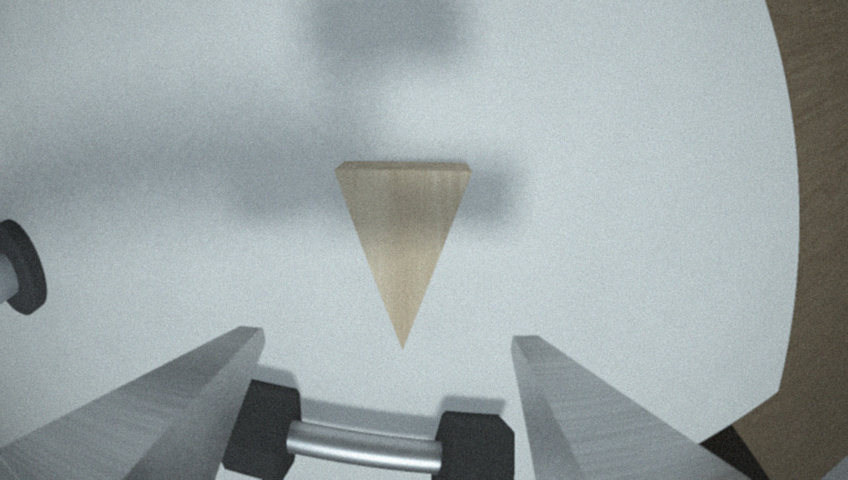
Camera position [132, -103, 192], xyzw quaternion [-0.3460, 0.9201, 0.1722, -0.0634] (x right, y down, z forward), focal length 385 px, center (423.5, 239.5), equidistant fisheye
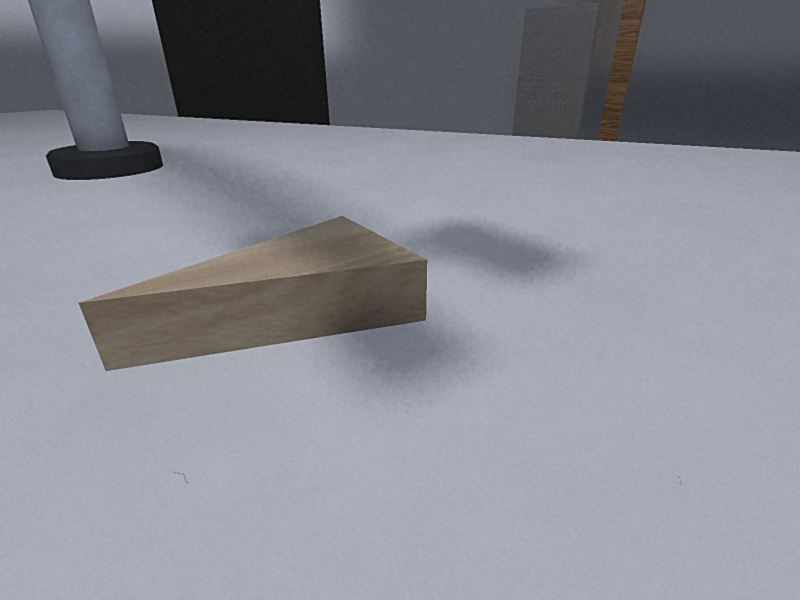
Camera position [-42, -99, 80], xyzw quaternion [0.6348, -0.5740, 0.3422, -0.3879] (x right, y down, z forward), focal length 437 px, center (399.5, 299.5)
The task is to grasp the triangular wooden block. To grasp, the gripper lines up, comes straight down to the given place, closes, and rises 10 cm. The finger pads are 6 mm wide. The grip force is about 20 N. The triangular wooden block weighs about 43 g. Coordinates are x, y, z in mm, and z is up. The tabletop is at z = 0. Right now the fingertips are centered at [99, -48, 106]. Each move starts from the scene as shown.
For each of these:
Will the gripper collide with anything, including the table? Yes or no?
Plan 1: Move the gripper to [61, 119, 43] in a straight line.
Yes
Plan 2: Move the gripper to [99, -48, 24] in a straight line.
No
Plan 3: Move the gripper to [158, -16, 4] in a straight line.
Yes
